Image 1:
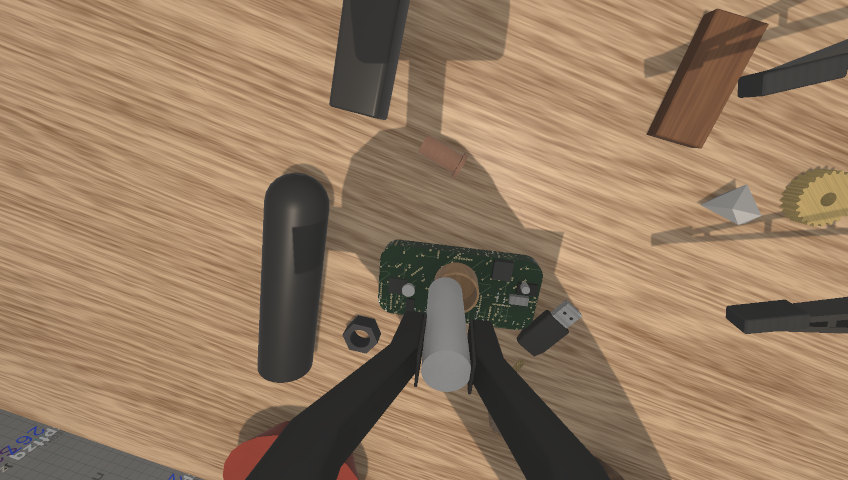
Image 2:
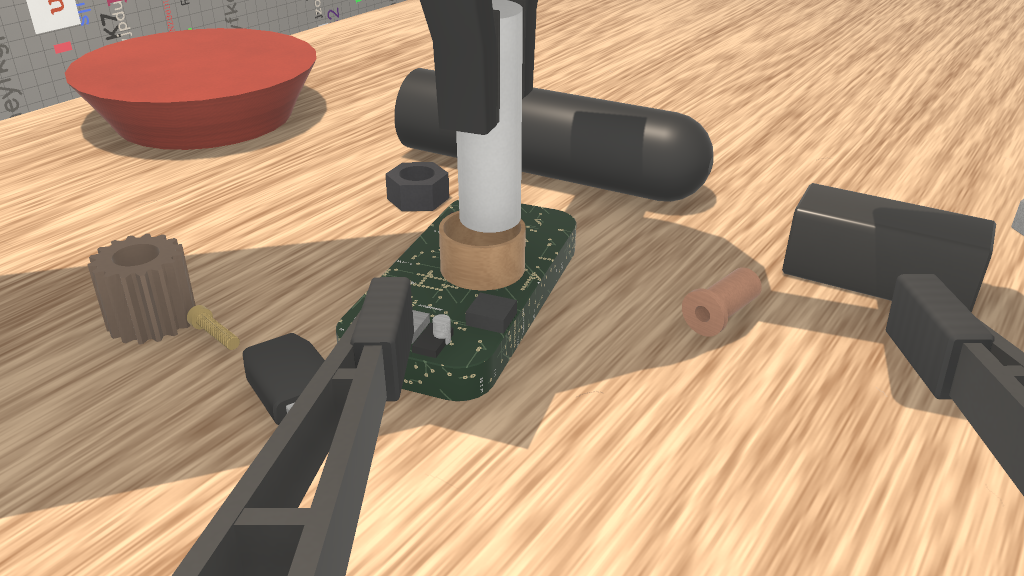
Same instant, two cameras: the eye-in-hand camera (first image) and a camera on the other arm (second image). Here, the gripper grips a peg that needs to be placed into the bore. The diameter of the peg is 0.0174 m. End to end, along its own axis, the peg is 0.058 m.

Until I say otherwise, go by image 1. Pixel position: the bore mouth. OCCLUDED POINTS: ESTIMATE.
[455, 293]

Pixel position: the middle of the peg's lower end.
[445, 292]

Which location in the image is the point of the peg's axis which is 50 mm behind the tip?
[445, 355]

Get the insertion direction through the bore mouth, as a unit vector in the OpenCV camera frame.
[0.08, -0.32, 0.95]

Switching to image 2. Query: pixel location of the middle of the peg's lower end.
[490, 216]

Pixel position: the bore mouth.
[482, 226]

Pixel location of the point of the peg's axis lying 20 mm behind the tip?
[489, 152]

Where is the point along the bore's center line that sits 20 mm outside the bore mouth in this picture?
[481, 160]

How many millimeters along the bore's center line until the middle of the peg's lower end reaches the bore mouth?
0.5 mm

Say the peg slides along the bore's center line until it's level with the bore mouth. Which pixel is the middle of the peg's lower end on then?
[490, 218]

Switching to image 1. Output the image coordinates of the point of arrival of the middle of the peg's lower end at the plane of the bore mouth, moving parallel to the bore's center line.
[445, 292]

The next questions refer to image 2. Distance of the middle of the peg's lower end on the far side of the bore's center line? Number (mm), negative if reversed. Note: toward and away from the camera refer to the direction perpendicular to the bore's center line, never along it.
5.0

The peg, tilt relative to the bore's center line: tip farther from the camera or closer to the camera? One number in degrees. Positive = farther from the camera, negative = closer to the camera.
2

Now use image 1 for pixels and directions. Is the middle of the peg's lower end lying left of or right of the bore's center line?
left

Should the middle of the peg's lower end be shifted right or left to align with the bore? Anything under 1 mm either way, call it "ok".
right
